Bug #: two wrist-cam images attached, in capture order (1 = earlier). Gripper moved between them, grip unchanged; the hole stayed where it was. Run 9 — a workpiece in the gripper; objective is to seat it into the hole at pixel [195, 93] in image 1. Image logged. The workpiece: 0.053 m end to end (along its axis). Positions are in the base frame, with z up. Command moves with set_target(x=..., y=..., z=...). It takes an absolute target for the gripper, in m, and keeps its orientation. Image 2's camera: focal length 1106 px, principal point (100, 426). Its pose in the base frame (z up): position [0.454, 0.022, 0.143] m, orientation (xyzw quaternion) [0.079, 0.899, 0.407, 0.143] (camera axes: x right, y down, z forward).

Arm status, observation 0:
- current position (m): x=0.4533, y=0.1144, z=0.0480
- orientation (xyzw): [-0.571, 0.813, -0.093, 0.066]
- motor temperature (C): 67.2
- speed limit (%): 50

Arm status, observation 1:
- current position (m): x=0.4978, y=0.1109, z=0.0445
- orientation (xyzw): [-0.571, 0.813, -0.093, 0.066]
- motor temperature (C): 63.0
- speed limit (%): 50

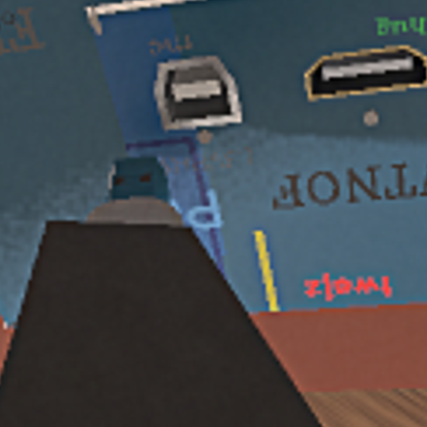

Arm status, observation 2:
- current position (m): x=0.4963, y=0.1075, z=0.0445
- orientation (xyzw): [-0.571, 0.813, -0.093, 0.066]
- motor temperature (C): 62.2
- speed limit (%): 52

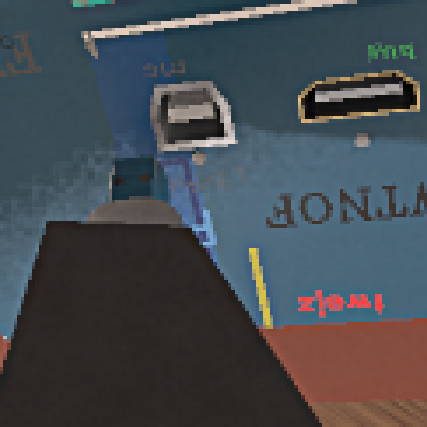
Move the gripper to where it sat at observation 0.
set_target(x=0.4533, y=0.1144, z=0.0480)
